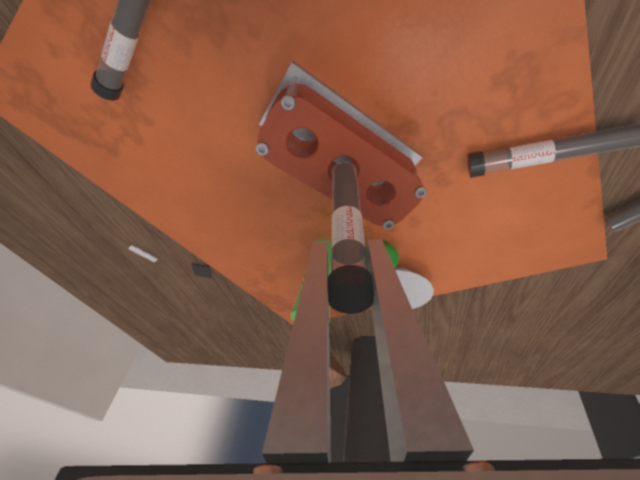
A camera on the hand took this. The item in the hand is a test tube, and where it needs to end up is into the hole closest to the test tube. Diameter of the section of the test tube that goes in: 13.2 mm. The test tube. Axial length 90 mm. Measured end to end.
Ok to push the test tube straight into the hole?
Yes. It's lined up and straight, so push it straight in.

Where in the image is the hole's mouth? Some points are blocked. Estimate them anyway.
(343, 170)

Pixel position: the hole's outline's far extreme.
(344, 183)

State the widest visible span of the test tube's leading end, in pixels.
22 px

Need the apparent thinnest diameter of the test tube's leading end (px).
20 px

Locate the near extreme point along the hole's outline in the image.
(342, 156)

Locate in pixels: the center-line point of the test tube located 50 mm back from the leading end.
(347, 226)

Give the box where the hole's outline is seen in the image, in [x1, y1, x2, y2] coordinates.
[328, 156, 358, 183]

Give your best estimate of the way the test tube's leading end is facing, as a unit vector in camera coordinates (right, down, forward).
[0.02, -0.65, 0.76]

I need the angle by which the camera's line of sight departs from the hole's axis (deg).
27°

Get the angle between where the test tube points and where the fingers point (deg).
1°

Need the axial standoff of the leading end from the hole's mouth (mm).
1.5 mm

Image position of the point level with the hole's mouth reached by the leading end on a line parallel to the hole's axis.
(344, 169)
